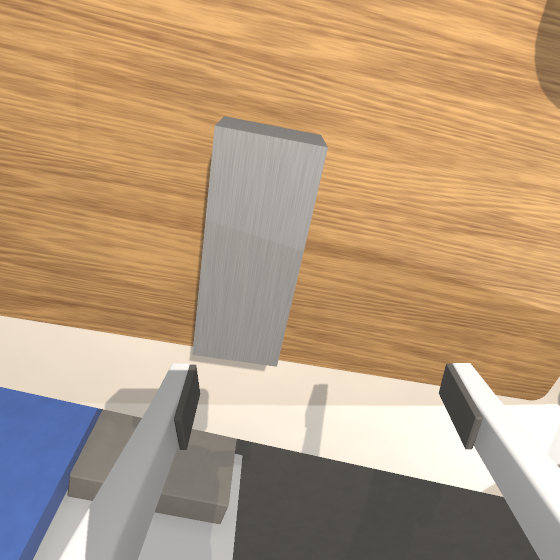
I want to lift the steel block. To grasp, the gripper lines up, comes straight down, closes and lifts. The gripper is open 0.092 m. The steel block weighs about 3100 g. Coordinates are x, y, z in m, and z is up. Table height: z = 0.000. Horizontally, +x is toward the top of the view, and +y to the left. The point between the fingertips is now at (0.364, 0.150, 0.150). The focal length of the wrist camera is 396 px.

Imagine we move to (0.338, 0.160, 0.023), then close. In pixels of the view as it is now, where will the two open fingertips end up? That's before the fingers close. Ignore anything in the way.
(221, 279) and (354, 278)

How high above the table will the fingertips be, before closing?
0.023 m

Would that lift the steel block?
No.
